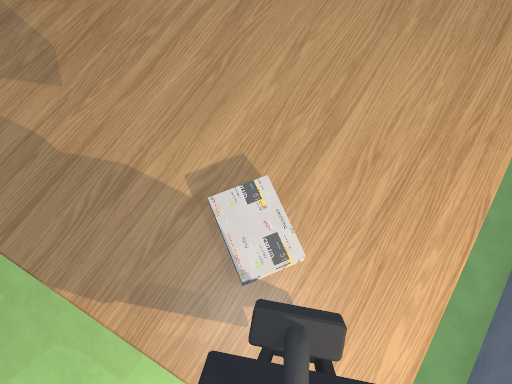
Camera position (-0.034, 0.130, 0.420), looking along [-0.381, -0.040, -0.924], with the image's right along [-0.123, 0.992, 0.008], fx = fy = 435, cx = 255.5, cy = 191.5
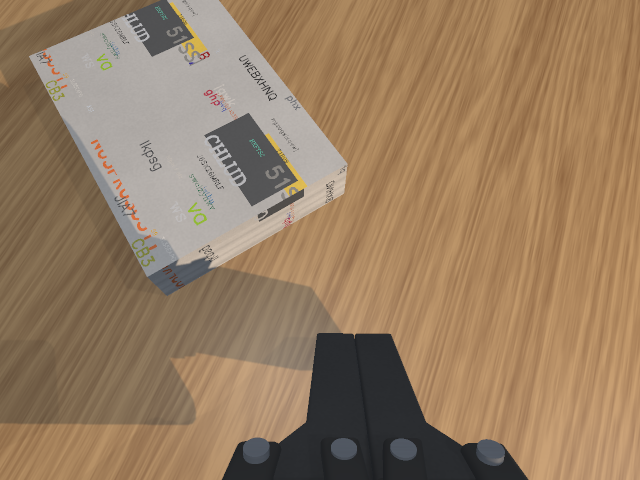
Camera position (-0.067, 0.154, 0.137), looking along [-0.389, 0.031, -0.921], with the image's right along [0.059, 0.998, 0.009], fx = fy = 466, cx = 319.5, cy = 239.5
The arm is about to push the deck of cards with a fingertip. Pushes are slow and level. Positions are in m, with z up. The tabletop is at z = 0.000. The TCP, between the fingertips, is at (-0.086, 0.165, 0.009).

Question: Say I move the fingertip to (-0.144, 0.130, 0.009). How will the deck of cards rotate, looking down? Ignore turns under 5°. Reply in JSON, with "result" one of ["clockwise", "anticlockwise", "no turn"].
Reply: {"result": "no turn"}

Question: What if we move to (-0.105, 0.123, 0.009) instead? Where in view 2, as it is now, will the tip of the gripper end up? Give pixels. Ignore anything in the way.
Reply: (198, 300)

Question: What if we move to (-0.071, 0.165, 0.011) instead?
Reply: (359, 418)

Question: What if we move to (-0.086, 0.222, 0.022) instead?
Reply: (587, 337)
